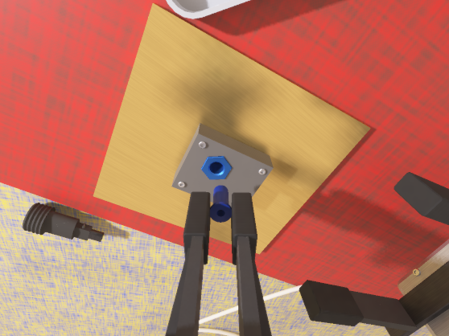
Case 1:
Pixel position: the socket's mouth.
(216, 168)
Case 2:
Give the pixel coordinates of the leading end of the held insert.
(220, 191)
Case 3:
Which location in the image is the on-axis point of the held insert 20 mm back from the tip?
(220, 209)
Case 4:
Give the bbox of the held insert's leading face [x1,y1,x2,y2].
[213, 185, 228, 197]
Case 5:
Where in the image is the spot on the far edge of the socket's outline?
(216, 174)
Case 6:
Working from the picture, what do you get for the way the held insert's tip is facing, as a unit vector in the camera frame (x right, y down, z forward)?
[-0.02, -0.45, 0.89]
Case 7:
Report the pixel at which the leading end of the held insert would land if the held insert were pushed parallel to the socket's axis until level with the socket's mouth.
(221, 173)
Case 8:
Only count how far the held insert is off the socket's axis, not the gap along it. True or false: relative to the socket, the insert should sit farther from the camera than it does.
False
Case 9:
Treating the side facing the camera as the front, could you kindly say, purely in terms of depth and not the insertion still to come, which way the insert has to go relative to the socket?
Toward the front
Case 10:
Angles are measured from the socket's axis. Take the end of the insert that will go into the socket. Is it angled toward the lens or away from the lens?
Away from the lens
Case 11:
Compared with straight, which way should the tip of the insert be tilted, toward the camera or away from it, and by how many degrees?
Toward the camera, 7°
